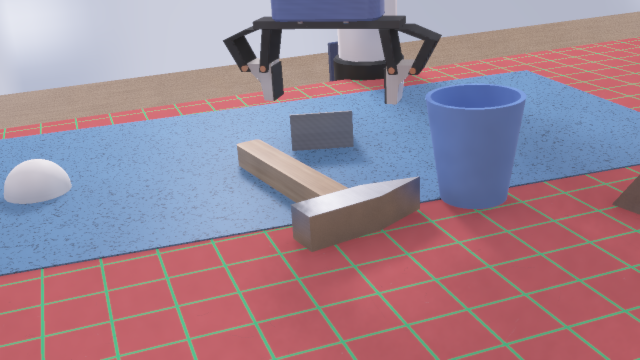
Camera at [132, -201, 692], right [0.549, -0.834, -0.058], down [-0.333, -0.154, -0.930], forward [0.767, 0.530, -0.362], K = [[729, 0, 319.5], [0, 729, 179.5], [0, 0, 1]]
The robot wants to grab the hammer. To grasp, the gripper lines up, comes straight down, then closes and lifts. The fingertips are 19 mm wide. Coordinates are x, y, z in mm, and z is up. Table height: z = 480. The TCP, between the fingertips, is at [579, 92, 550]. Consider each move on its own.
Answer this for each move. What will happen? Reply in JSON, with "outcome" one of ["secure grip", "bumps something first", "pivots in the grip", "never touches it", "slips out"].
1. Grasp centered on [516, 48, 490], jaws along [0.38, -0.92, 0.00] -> {"outcome": "secure grip"}
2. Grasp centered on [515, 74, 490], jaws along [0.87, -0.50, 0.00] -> {"outcome": "secure grip"}
